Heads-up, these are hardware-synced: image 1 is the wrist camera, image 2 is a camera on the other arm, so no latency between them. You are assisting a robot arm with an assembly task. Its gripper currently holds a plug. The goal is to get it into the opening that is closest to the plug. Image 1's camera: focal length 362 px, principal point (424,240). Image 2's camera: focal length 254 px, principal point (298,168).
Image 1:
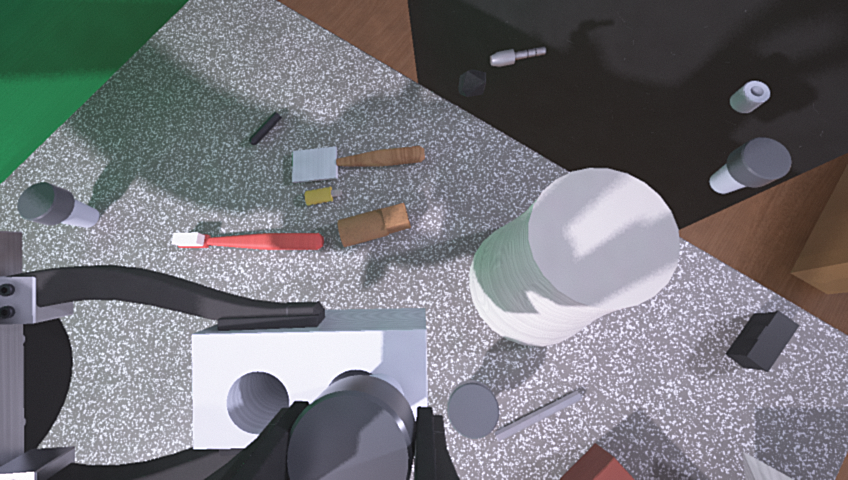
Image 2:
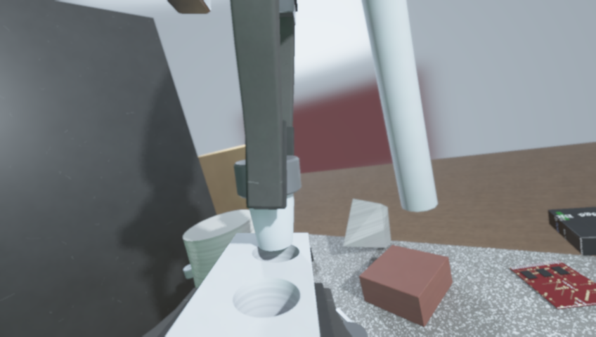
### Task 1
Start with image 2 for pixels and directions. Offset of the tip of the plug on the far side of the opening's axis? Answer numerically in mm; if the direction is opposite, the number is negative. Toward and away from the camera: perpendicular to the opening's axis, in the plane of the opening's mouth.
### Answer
8.9

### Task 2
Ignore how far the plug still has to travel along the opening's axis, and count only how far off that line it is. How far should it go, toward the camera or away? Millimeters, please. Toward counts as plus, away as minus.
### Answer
+8.9 mm

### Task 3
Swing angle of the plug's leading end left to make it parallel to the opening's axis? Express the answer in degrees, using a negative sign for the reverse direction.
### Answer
5

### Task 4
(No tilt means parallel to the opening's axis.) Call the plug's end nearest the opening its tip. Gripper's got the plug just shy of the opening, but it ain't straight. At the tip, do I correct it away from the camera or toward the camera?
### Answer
Toward
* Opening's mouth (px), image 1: (355,400)
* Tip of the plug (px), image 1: (379,398)
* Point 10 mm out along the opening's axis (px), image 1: (350,413)
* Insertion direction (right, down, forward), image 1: [-0.01, 0.01, 1.00]
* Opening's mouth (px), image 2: (276,251)
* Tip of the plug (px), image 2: (275,242)
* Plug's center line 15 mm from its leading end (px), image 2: (272,215)
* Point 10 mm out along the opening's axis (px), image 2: (275,231)
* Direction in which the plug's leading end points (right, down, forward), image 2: [0.09, 0.98, 0.15]
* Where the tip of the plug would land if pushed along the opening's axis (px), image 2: (275,244)
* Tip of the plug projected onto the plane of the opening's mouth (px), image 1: (379,397)

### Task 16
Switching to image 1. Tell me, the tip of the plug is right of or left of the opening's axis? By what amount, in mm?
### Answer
Right, 8.0 mm
